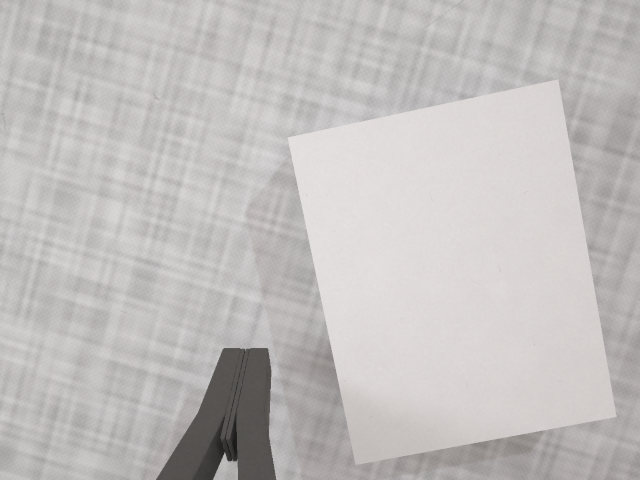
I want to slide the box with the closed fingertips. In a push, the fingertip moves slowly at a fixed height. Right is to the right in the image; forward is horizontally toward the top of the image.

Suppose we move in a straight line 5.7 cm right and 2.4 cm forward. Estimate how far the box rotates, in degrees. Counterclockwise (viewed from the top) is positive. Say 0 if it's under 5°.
0

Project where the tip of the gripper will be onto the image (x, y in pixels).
[414, 294]

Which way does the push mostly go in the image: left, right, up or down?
right

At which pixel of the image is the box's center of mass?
[443, 274]

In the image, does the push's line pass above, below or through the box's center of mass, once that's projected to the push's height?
Through it

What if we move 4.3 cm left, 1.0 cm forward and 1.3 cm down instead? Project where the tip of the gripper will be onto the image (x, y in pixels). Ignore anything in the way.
[144, 322]

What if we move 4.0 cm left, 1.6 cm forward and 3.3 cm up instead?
[65, 345]

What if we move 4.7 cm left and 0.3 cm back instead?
[113, 366]
